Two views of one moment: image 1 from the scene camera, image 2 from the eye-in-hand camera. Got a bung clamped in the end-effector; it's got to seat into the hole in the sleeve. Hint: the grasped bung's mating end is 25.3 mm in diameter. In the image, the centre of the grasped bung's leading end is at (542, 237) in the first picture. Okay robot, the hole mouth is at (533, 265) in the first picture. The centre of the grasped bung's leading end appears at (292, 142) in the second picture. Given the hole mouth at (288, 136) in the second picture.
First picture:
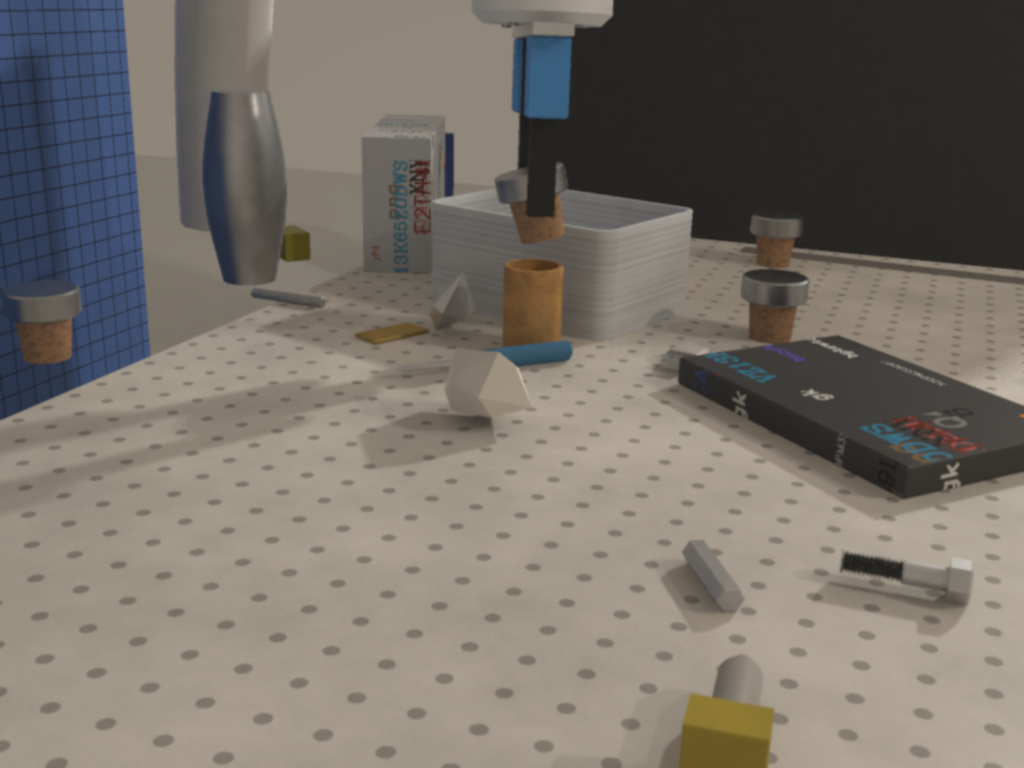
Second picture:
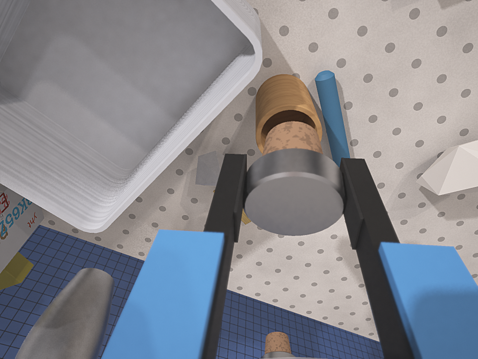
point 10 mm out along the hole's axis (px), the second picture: (290, 147)
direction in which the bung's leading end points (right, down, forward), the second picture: [0.09, -0.75, 0.66]
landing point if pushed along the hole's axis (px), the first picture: (542, 265)
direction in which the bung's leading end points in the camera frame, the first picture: [0.22, 0.94, 0.28]

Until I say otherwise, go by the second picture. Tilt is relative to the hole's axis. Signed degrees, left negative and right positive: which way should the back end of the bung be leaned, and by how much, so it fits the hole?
+6.5°

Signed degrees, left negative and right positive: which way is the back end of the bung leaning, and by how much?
-6.5°

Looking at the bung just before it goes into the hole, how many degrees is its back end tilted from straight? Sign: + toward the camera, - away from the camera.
-12.5°

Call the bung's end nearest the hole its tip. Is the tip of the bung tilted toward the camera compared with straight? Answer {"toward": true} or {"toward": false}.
{"toward": true}
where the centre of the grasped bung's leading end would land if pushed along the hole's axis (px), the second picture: (289, 128)
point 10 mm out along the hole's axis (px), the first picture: (534, 245)
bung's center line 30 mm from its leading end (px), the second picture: (293, 199)
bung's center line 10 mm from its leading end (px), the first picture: (538, 218)

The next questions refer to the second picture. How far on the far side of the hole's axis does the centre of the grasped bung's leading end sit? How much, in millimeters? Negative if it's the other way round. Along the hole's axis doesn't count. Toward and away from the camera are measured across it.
-4

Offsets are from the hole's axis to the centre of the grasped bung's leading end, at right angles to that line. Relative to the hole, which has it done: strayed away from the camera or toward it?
toward
